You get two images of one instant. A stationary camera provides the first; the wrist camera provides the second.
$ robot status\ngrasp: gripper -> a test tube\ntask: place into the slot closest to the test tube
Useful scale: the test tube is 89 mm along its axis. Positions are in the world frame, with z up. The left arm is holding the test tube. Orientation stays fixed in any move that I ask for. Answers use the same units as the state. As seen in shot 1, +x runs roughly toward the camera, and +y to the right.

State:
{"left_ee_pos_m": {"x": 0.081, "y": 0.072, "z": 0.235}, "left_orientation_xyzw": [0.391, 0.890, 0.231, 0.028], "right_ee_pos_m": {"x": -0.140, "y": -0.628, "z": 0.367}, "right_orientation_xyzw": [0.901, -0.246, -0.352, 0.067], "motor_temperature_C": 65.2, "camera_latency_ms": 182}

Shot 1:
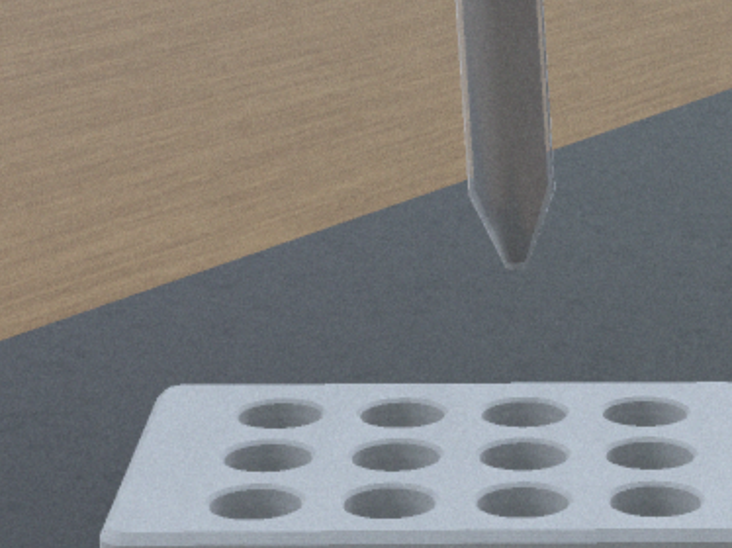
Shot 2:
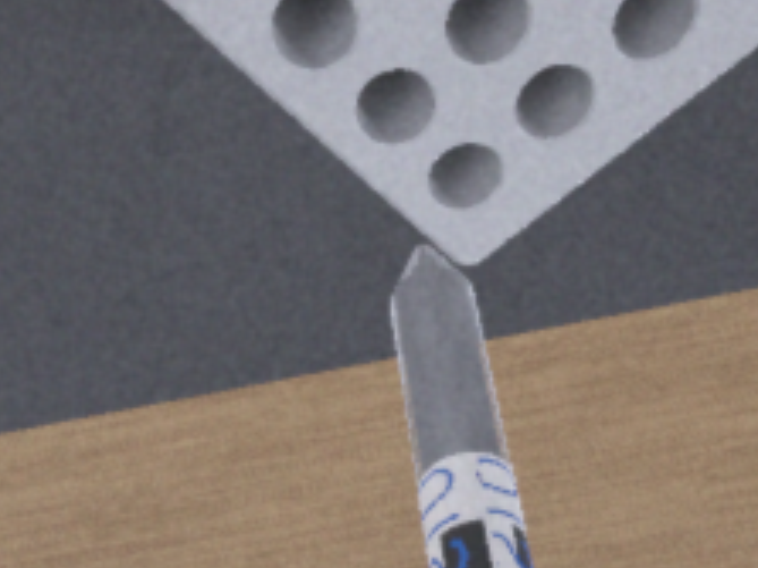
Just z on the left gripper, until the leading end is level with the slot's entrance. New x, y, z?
{"x": 0.081, "y": 0.072, "z": 0.201}
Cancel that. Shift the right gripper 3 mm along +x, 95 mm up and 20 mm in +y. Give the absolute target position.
{"x": -0.137, "y": -0.608, "z": 0.462}
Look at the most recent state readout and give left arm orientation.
[0.391, 0.890, 0.231, 0.028]
